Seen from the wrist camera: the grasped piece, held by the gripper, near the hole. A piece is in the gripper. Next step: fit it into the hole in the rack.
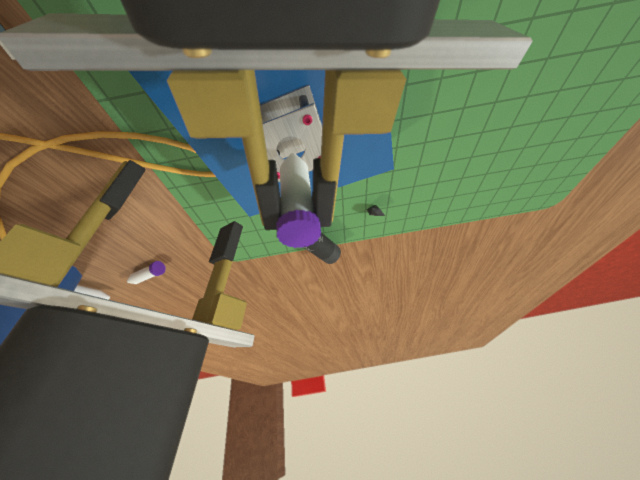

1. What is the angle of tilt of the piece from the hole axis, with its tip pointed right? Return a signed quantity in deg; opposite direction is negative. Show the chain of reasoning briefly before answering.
Tip at (292, 155)
50 mm back along its center line: (298, 227)
If it were straight, that would be at (300, 226)
The difference has a component of 1.6 px left
At about 2.53 px/mm, that's 1.6 / 2.53 = 0.6 mm
Its tail end leans asin(0.6 / 50) = 1° that way, so its tip points right
Answer: 1
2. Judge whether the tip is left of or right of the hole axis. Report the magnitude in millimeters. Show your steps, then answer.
Tip at (292, 155), hole at (291, 150)
Gap along the axis ≈ 6.4 mm
Pushed straight in, it lands at (292, 149)
Its miss has a component of 1.3 px right
Scale that way ≈ 1.84 px/mm
Offset = 1.3 / 1.84 = 0.7 mm
Answer: 0.7 mm right
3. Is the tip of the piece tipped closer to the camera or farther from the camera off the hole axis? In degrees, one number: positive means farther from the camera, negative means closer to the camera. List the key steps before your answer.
Tip at (292, 155)
50 mm back along its center line: (298, 227)
If it were straight, that would be at (300, 226)
The difference has a component of 0.6 px farther from the camera
At about 1.66 px/mm, that's 0.6 / 1.66 = 0.4 mm
Its tail end leans asin(0.4 / 50) = 0° that way
Answer: 0
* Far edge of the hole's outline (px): (292, 162)
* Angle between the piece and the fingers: 89°
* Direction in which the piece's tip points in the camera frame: [-0.10, -0.78, 0.62]
